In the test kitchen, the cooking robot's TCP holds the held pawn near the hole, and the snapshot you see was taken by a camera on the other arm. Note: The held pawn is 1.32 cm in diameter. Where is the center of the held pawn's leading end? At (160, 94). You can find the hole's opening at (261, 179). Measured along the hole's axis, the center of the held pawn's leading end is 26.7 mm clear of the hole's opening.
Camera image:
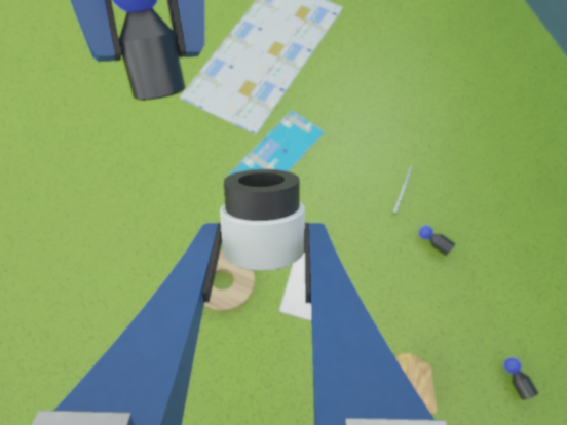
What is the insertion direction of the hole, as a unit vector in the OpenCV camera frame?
[0.02, 0.90, 0.43]
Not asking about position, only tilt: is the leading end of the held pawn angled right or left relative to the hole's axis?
Right
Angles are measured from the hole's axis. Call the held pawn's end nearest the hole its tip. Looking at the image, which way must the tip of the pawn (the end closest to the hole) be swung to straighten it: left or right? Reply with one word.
left
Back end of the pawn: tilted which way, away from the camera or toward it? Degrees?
Toward the camera, 2.5°
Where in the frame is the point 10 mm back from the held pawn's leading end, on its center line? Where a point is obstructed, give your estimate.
(149, 51)
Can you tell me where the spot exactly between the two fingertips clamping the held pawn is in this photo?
(150, 56)
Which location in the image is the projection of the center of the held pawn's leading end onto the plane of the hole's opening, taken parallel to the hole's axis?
(172, 196)
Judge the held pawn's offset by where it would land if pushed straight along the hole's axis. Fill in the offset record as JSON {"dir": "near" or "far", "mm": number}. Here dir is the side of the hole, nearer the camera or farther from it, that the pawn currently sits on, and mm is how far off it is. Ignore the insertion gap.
{"dir": "near", "mm": 10}
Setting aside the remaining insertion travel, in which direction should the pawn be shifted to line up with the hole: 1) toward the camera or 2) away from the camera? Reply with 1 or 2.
2
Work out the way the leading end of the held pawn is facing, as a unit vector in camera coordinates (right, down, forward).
[0.14, 0.87, 0.48]
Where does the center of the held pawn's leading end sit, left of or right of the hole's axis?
Left
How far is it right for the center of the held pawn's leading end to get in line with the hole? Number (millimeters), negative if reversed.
26
